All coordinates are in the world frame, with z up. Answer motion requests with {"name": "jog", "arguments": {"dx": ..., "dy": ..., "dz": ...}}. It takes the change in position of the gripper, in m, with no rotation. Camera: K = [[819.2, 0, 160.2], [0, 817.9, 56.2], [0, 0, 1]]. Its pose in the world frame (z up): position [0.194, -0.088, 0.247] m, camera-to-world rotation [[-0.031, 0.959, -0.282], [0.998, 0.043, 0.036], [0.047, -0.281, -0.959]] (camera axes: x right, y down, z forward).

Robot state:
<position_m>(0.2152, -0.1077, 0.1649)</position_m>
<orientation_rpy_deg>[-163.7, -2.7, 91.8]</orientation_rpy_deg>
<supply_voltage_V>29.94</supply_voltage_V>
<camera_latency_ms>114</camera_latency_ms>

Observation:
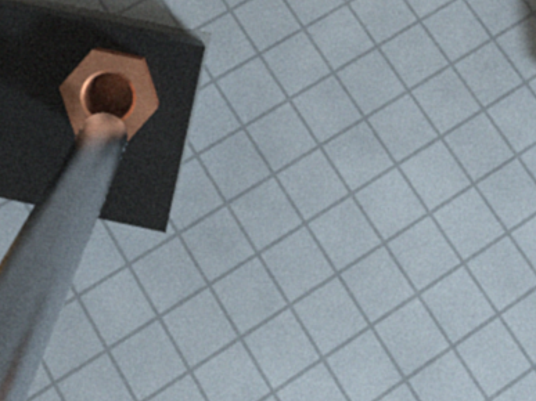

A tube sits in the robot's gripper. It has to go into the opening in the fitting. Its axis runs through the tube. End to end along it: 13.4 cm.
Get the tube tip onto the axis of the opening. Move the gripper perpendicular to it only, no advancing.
{"name": "jog", "arguments": {"dx": -0.0073, "dy": -0.0002, "dz": 0.0027}}
